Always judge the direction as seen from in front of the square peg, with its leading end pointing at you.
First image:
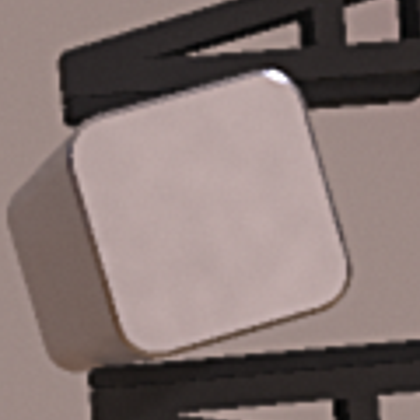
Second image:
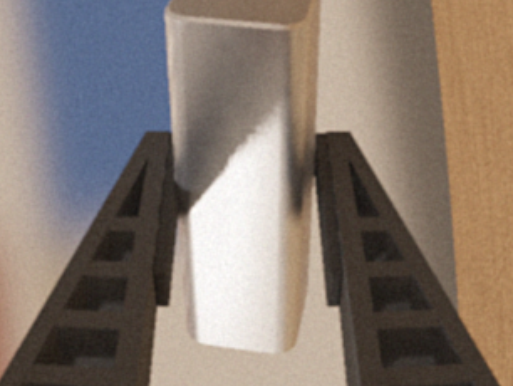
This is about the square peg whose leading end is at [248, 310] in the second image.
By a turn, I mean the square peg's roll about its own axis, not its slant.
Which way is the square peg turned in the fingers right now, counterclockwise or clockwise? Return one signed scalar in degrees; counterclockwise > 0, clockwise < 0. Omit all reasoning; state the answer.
11.4
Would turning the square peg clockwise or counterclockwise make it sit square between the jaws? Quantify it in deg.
clockwise, 11.4 deg
